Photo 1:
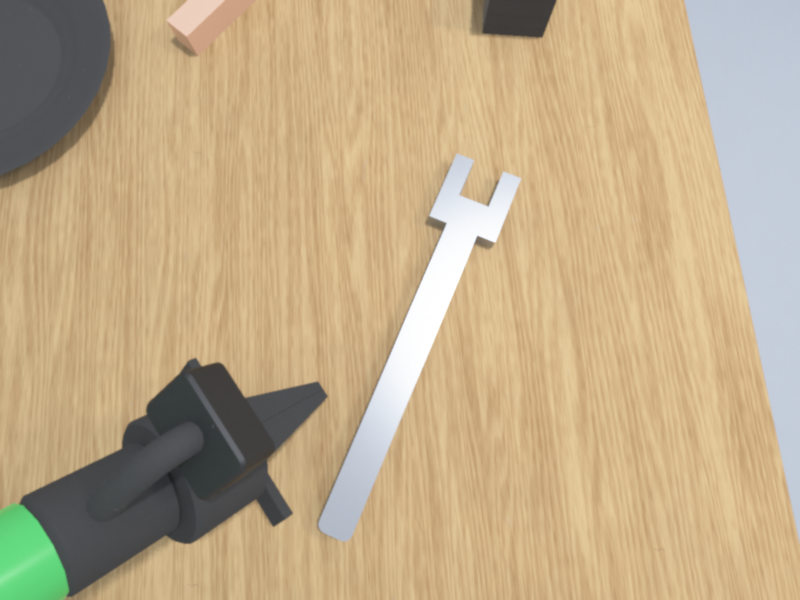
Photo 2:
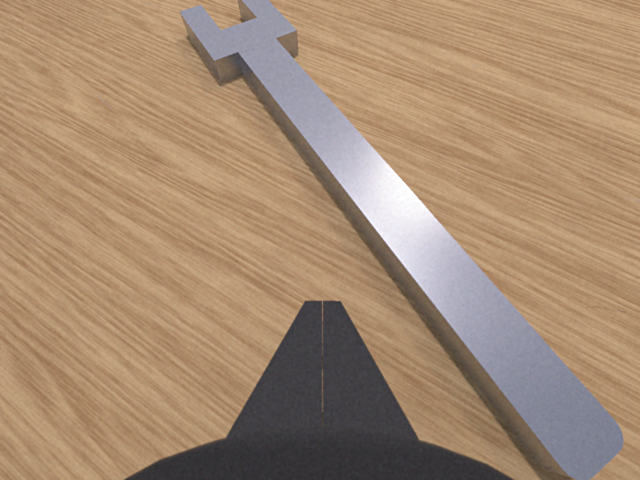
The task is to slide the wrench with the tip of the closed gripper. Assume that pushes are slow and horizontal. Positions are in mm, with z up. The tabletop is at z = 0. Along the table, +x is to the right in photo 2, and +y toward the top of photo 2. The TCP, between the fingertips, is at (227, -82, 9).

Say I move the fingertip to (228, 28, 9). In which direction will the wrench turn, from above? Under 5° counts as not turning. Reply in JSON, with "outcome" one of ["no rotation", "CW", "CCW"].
{"outcome": "no rotation"}
